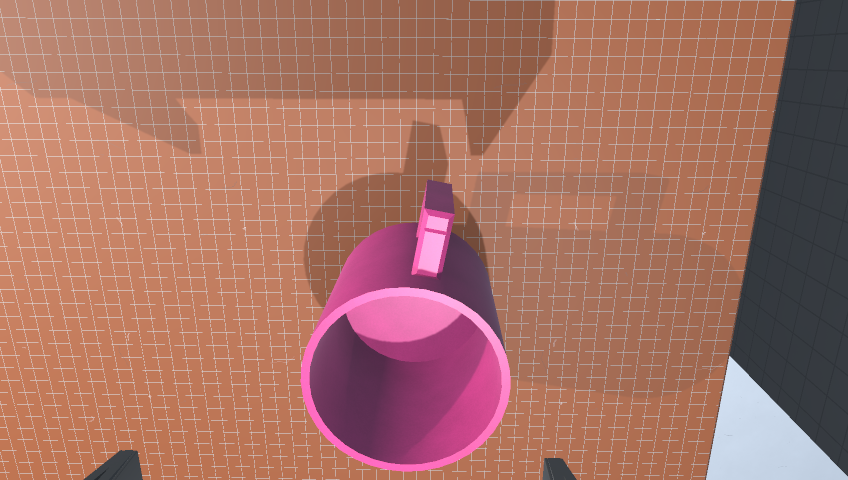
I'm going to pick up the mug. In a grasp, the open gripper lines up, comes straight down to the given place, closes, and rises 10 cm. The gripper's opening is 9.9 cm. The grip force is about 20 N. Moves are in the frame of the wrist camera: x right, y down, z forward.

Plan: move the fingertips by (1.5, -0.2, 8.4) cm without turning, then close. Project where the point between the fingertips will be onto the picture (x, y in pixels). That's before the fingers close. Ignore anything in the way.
(409, 380)

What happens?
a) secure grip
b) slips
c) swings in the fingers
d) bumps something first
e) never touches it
e
